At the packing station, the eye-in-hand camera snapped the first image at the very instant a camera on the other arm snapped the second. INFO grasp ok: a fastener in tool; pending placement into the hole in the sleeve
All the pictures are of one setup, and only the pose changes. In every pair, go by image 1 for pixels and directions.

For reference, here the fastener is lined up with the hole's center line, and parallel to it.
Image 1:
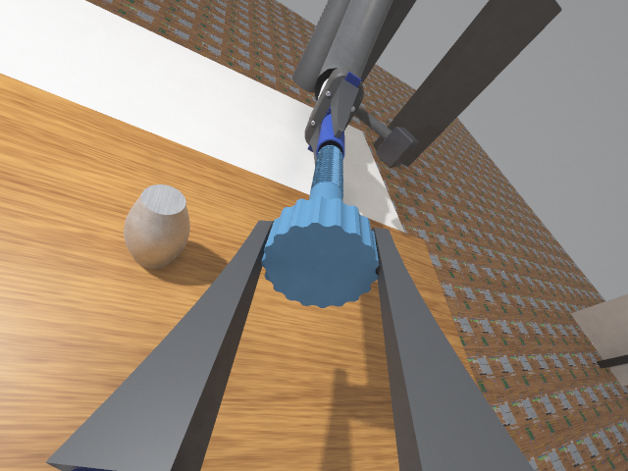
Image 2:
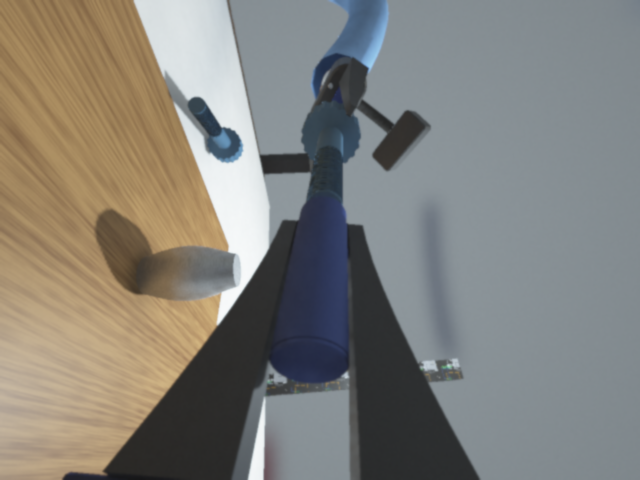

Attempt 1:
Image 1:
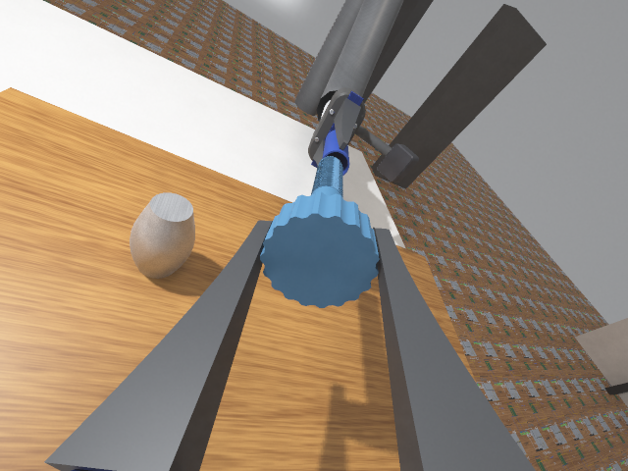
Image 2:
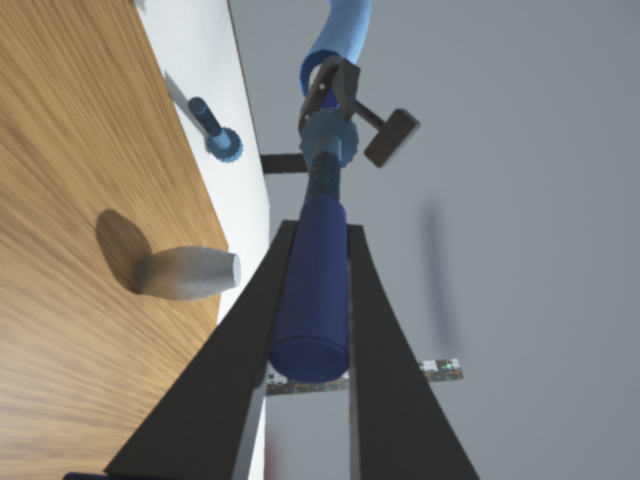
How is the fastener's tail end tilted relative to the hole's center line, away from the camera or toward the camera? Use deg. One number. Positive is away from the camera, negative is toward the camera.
-1
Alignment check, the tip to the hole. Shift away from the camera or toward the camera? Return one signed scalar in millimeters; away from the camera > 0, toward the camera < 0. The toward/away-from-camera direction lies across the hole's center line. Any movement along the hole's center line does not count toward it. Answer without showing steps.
0
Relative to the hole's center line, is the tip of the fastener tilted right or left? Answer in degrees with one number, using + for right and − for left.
0
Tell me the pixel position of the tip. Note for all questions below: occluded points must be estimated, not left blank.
[330, 168]
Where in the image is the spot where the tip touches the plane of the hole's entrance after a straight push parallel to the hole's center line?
[330, 164]

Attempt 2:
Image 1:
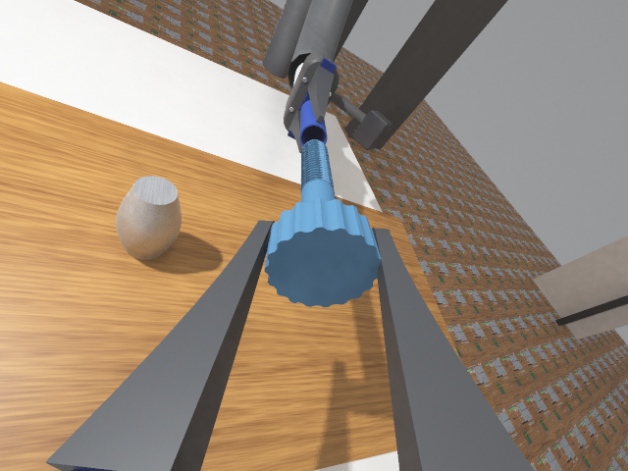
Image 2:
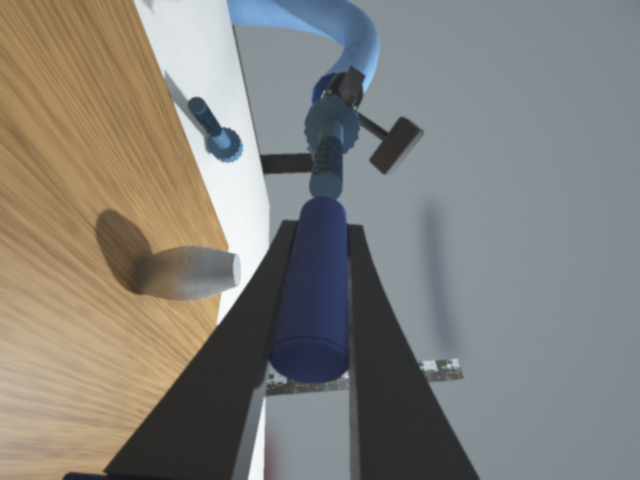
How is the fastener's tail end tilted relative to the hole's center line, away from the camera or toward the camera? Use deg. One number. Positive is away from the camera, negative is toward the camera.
0
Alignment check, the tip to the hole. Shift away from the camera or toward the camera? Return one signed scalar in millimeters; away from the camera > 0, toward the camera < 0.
0
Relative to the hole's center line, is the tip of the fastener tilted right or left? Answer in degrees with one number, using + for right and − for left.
0
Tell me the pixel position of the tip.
[314, 152]
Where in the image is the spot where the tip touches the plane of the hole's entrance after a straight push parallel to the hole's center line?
[313, 138]

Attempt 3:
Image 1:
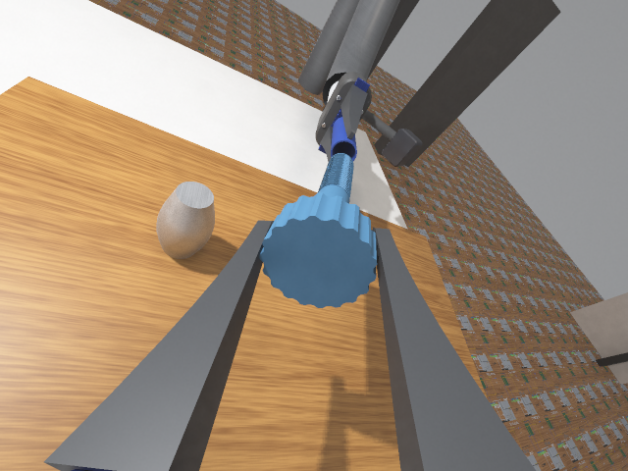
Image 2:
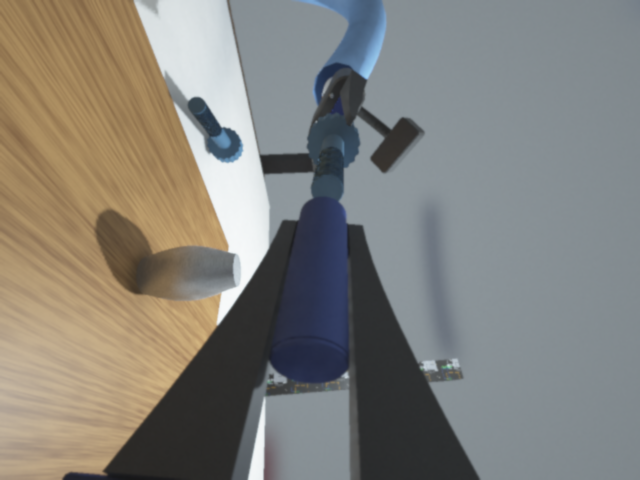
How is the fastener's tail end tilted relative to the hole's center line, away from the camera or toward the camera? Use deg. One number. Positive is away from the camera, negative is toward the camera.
-4
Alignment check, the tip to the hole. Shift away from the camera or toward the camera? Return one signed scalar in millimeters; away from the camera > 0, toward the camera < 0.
2
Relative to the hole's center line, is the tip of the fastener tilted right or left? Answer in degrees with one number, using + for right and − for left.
4
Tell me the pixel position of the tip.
[341, 165]
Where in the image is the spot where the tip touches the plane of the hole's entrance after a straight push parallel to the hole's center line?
[341, 150]

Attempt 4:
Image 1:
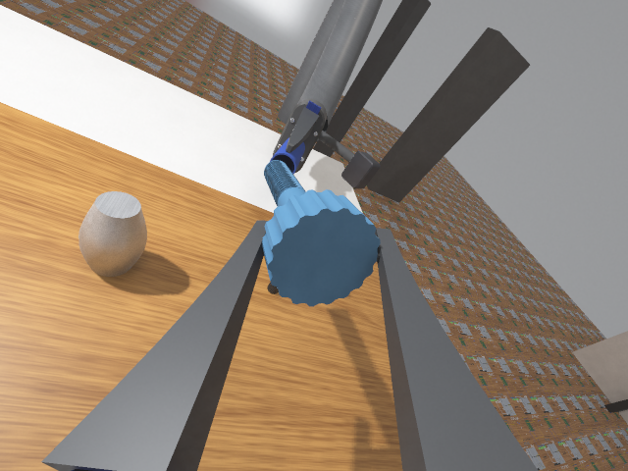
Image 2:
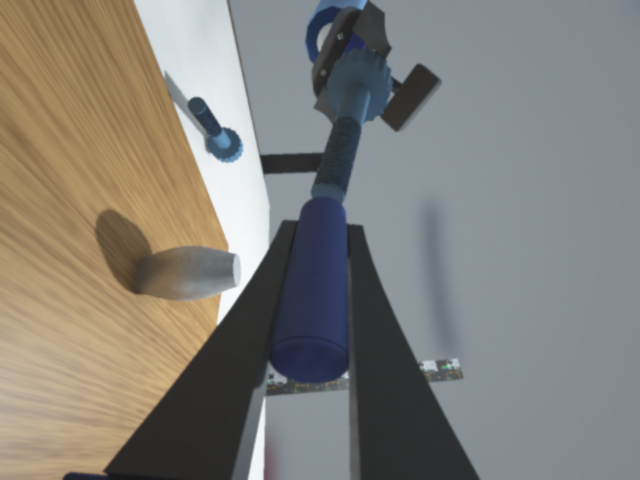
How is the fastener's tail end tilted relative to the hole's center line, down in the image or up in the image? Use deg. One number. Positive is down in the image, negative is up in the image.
1
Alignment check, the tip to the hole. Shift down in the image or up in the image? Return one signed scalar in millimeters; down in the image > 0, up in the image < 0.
2
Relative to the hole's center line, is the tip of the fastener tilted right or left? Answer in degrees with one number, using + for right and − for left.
-21
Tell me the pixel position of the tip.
[276, 172]
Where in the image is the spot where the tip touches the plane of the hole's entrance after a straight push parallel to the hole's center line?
[281, 164]
